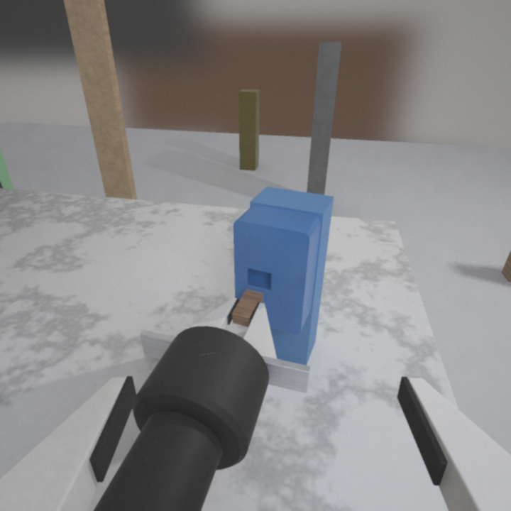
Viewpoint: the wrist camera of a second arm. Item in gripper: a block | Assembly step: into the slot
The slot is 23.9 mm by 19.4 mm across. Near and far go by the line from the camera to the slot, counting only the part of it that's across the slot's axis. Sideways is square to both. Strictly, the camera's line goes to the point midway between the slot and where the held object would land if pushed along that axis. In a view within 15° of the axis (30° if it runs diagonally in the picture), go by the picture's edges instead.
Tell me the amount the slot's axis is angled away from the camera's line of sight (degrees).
40 deg
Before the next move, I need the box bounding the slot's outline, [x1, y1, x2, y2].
[247, 268, 270, 290]
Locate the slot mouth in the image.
(258, 279)
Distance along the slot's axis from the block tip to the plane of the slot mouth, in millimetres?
11 mm
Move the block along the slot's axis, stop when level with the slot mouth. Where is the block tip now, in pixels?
(259, 289)
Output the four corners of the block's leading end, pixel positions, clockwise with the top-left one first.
(246, 288), (262, 292), (263, 302), (247, 298)
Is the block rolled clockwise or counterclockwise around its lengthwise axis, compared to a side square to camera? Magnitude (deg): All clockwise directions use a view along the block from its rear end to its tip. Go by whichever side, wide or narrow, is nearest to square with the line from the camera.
counterclockwise, 23 deg
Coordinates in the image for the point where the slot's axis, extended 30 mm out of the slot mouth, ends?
(246, 297)
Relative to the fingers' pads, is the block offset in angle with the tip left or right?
right
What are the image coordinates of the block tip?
(254, 295)
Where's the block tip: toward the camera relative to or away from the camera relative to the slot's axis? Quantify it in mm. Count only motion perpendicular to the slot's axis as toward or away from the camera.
away, 10 mm
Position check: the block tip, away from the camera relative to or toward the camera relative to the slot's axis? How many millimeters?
away, 10 mm
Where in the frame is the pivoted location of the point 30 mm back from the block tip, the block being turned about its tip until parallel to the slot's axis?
(242, 314)
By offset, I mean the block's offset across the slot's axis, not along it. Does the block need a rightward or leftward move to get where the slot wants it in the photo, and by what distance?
Leftward, 6 mm
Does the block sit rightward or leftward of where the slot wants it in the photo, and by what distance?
Rightward, 6 mm
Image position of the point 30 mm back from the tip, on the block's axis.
(242, 317)
